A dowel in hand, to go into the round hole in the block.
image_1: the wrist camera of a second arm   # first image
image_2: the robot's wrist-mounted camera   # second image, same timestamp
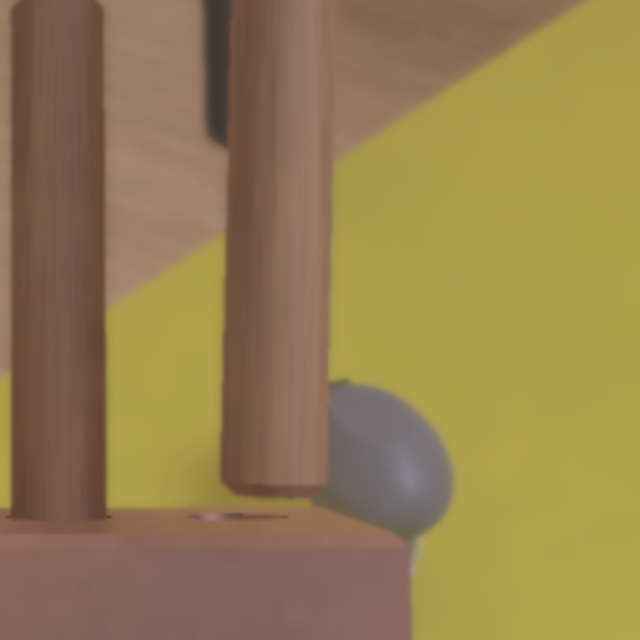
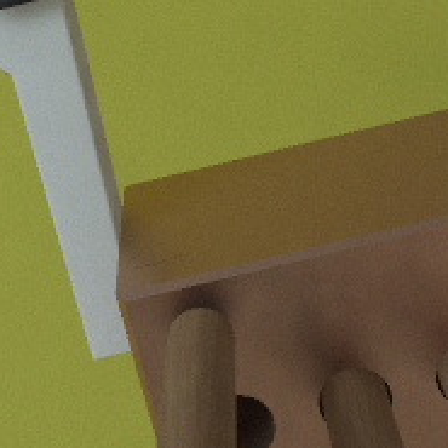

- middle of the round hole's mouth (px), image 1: (234, 516)
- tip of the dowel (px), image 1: (272, 495)
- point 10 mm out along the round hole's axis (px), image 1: (232, 384)
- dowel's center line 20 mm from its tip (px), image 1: (279, 203)
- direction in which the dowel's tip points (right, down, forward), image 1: [-0.03, 1.00, -0.04]
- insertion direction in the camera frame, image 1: [0.00, 1.00, -0.07]
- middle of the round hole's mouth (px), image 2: (238, 428)
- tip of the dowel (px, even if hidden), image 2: (201, 336)
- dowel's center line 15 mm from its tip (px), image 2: (198, 395)
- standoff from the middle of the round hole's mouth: 0.002 m
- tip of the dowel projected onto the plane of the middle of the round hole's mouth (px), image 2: (201, 328)
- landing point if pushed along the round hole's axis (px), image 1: (272, 528)

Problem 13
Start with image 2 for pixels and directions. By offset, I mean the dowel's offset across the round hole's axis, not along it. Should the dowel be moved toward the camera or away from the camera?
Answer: away from the camera

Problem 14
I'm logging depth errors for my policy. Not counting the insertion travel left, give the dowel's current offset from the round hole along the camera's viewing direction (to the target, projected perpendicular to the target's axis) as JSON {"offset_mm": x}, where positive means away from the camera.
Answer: {"offset_mm": -12}

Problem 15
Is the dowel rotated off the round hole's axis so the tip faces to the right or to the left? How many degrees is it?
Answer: 2.1° right

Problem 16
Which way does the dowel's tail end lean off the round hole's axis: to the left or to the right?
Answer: left

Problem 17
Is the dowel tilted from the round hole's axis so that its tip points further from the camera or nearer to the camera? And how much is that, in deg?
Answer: 1.3° further

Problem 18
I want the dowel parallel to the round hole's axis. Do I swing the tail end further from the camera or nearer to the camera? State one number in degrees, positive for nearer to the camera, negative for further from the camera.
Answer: -1.3
